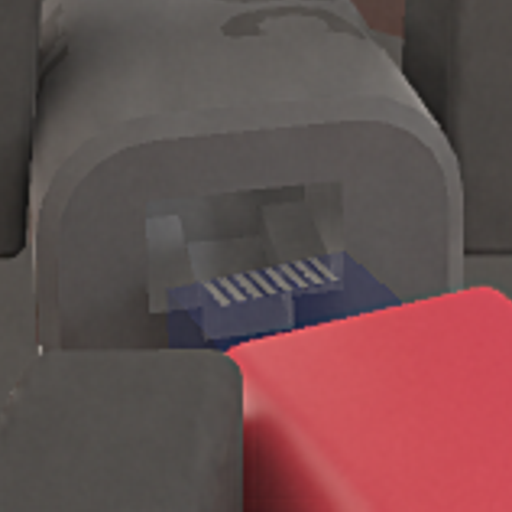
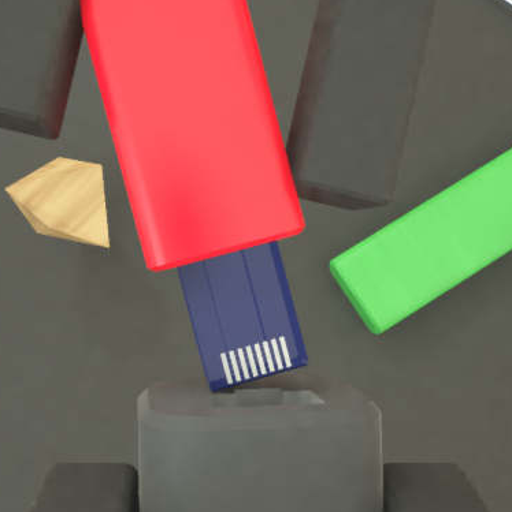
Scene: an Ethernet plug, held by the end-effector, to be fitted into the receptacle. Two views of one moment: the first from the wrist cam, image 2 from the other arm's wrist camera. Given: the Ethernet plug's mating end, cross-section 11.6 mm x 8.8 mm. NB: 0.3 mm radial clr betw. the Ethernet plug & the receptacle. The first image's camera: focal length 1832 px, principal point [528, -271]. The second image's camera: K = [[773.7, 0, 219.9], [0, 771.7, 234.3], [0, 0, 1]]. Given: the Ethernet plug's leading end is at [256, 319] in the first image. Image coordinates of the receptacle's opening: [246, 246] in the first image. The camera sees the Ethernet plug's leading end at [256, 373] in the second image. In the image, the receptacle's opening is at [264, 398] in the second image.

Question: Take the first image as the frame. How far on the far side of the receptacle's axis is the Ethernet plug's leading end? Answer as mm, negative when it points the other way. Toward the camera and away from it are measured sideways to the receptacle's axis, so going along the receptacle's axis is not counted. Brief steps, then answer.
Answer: The first image: tip at [256, 319], receptacle at [246, 246]
The second image: tip at [256, 373], receptacle at [264, 398]
Let g be the gap along the axis, d the offset away from the first image's camera, and s the offset to the right in the first image
s ≈ -0.8 mm
In the first image it looks 4.3 mm out along the axis: 0.41 g + 0.91 d + 0.01 s = 4.3
In the second image it looks 2.9 mm out along the axis: 0.98 g + 0.18 d - 0.09 s = 2.9
Solving: g = 2.2 mm, d = 3.7 mm
Final answer: 3.7
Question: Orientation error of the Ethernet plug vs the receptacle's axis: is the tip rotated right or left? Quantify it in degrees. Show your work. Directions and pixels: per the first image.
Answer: Tip at [256, 319]
20 mm back along its center line: [400, 469]
If it were straight, that would be at [312, 489]
The difference has a component of 90.8 px right
At about 19.79 px/mm, that's 90.8 / 19.79 = 4.6 mm
Its tail end leans asin(4.6 / 20) = 13° that way, so its tip points left
Final answer: Left, 13°
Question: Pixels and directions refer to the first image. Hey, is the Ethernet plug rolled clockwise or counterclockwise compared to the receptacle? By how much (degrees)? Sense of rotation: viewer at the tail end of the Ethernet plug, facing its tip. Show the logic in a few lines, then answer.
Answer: Across its tip, its midline runs from [166, 340] to [342, 299]
Matched to the receptacle, that would run from [166, 341] to [342, 298]
So it's rolled about 1° clockwise
Final answer: Clockwise, 1°
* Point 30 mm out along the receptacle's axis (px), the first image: [334, 501]
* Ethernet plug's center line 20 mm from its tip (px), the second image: [213, 210]
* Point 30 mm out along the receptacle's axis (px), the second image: [259, 133]
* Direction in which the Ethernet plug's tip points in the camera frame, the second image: [0.25, 0.97, 0.02]
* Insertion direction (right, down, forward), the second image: [0.02, 1.00, 0.00]
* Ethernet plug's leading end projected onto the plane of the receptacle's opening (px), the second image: [257, 392]
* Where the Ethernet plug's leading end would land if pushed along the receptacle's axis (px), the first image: [251, 304]
